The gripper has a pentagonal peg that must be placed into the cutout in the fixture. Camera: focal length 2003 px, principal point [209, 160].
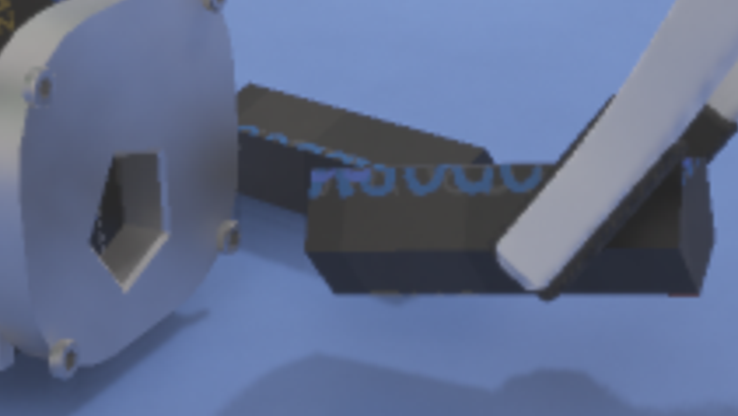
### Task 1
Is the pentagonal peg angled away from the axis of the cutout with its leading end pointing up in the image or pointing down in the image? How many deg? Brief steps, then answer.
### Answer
Leading end at [331, 225]
50 mm back along its center line: [677, 220]
If it were straight, that would be at [669, 284]
The difference has a component of 64.7 px up in the image
At about 7.6 px/mm, that's 64.7 / 7.6 = 8.5 mm
Its back end leans asin(8.5 / 50) = 10° that way, so its leading end points down in the image
=> down, 10°

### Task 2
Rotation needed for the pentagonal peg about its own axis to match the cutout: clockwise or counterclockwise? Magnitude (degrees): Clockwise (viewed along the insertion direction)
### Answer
counterclockwise, 1°

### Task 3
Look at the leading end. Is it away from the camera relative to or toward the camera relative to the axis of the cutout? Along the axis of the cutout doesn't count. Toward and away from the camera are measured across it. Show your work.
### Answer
Leading end at [331, 225], cutout at [133, 214]
Gap along the axis ≈ 23.0 mm
Pushed straight in, it lands at [194, 201]
Its miss has a component of 57.9 px away from the camera
Scale that way ≈ 3.5 px/mm
Offset = 57.9 / 3.5 = 16.5 mm
=> away
